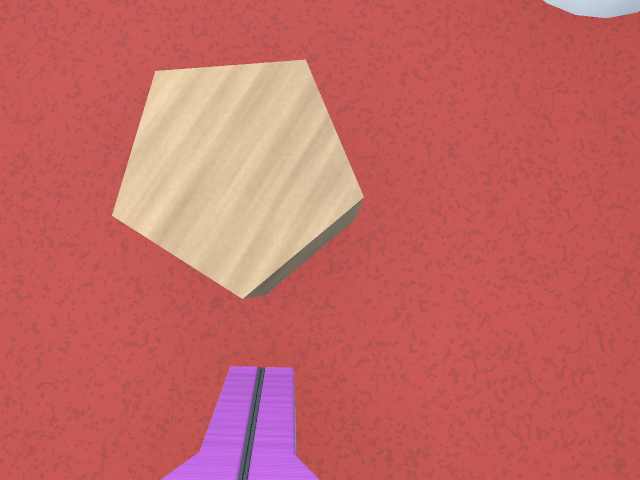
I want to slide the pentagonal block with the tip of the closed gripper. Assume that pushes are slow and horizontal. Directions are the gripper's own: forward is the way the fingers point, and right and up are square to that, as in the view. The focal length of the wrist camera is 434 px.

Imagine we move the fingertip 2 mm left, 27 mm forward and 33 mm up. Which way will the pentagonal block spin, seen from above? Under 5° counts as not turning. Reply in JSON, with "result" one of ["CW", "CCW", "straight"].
{"result": "straight"}
